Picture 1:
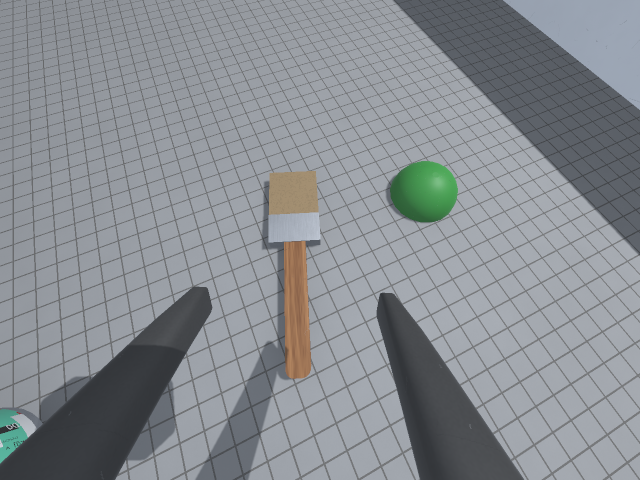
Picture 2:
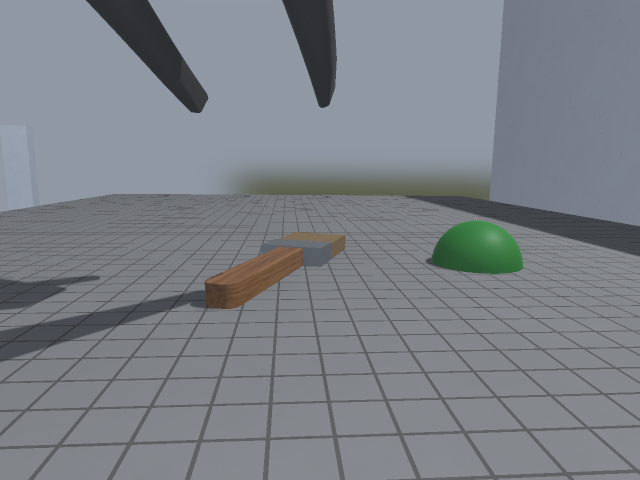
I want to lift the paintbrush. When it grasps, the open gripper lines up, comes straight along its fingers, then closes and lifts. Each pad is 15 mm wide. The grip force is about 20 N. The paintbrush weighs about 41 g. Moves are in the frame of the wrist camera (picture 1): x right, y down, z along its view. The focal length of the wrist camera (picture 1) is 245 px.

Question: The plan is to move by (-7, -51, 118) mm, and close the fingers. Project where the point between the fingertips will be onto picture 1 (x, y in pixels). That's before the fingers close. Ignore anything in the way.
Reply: (300, 211)

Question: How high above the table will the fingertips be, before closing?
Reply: 9 mm

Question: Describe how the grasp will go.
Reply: It's held firmly, and lifts cleanly.
